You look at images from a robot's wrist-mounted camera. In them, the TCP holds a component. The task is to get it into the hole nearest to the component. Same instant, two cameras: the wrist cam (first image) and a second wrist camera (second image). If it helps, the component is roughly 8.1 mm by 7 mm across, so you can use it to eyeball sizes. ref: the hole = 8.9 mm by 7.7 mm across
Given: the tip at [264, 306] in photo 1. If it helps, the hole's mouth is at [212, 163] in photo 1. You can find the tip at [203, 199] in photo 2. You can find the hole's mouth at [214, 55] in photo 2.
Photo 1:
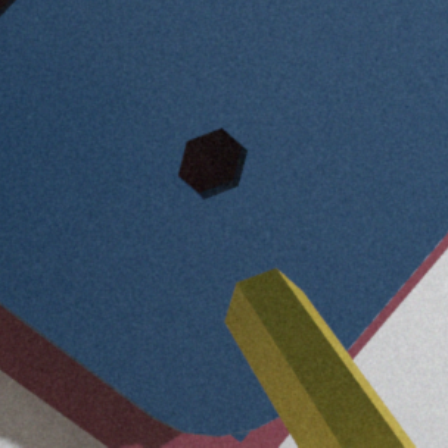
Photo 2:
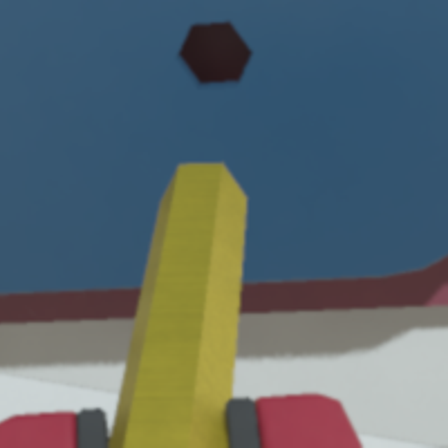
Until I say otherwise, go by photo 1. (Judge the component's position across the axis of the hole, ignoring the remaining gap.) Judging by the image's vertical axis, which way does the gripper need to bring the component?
Up

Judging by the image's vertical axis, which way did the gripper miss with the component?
Down

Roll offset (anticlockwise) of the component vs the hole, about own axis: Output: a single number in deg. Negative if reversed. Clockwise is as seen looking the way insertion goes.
-2

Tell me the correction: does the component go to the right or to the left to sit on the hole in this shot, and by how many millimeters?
To the right, 3.5 millimeters

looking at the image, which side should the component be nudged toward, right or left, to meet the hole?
right

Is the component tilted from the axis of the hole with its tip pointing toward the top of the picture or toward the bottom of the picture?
Up

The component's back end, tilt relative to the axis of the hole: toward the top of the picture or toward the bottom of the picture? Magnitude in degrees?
Down, 2°
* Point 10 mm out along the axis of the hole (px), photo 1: [238, 192]
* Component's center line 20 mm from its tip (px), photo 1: [335, 415]
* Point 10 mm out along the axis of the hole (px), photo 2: [207, 81]
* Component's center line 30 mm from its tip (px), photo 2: [179, 369]
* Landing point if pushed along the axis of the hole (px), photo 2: [223, 101]
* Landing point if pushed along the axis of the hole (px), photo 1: [184, 201]
